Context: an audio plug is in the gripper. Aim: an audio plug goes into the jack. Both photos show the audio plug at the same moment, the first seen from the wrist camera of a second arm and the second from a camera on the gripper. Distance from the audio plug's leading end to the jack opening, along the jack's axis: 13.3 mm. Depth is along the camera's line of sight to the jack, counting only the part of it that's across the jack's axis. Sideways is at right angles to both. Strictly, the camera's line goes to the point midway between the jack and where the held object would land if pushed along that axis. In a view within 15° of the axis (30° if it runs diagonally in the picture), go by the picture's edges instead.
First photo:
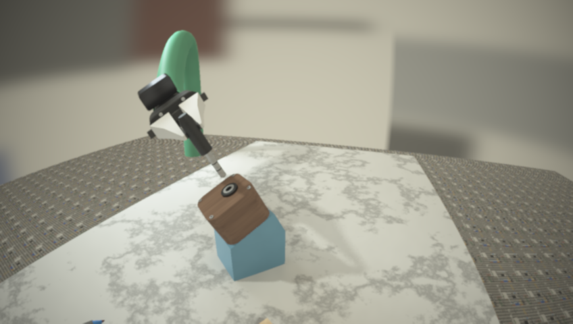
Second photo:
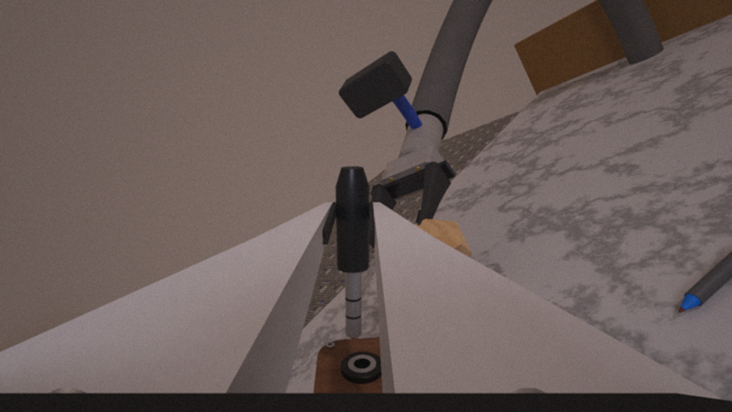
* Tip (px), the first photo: [223, 176]
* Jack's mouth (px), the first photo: [228, 188]
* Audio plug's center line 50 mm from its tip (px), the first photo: [194, 133]
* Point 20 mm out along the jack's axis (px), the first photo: [217, 172]
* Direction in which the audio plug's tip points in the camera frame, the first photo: [0.41, 0.76, 0.51]
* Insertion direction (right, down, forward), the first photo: [0.39, 0.77, 0.50]
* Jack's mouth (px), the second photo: [362, 363]
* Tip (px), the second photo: [353, 335]
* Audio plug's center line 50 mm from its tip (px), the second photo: [352, 217]
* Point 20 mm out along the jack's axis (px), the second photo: [360, 320]
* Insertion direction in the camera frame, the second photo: [0.03, 0.97, 0.23]
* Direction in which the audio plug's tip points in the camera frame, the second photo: [0.00, 0.97, 0.22]
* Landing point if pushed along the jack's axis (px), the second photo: [354, 364]
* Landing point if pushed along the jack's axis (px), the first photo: [231, 186]
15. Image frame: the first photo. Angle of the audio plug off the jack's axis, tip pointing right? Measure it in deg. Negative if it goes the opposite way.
1
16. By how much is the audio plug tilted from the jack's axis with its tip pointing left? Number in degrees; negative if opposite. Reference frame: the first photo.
-1
